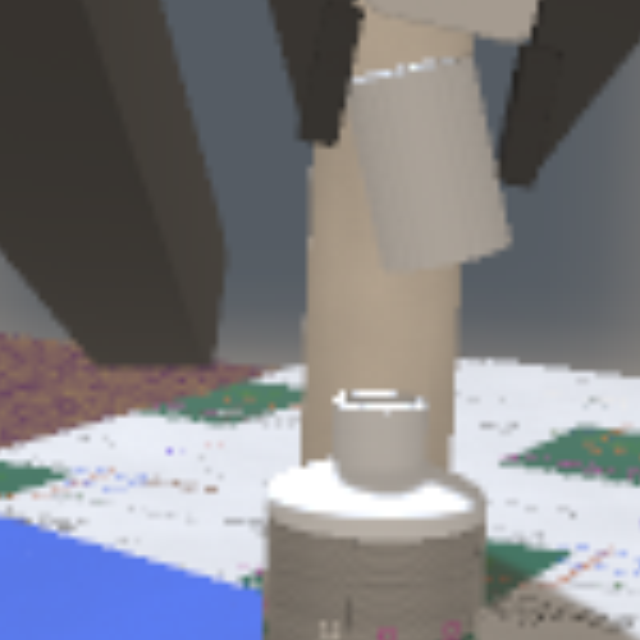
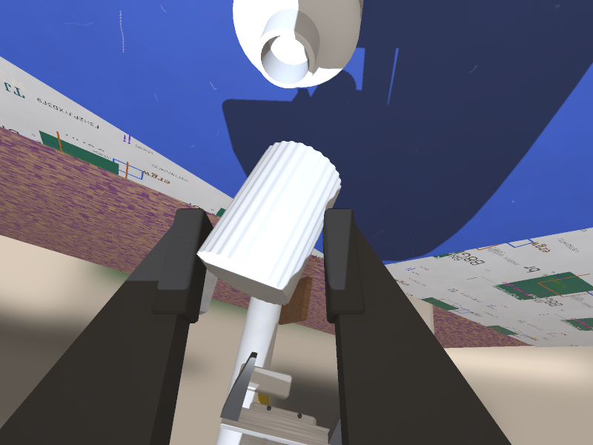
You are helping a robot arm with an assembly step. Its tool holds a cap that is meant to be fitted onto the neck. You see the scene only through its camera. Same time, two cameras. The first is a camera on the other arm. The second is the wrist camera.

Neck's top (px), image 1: (381, 399)
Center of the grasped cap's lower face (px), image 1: (447, 256)
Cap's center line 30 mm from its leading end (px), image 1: (408, 74)
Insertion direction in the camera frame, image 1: [-0.05, 0.99, 0.12]
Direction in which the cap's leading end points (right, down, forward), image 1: [0.20, 0.97, 0.14]
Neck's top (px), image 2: (285, 61)
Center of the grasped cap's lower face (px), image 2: (301, 174)
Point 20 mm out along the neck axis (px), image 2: (268, 111)
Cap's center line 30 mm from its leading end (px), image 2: (244, 276)
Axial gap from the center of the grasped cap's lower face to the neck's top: 26 mm
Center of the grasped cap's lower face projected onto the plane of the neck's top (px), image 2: (315, 106)
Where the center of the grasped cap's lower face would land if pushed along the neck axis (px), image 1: (440, 416)
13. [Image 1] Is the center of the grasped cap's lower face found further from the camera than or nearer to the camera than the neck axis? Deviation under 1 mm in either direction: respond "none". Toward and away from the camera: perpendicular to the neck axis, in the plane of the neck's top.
Nearer
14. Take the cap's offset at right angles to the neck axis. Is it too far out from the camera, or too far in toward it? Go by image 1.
Too far in toward the camera, 12 mm.
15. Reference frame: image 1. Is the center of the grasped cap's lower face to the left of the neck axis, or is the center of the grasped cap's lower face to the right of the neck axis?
Right
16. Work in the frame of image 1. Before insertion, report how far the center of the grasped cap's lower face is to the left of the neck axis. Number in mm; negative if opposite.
-10
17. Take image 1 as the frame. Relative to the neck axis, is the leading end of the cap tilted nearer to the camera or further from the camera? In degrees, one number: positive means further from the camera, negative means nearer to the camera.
1
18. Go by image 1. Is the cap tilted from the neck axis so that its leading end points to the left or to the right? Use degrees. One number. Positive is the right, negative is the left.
14
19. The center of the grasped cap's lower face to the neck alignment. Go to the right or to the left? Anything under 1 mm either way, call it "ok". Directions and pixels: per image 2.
Left
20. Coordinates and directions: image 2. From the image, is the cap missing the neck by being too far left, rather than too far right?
No
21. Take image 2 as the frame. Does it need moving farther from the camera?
No.
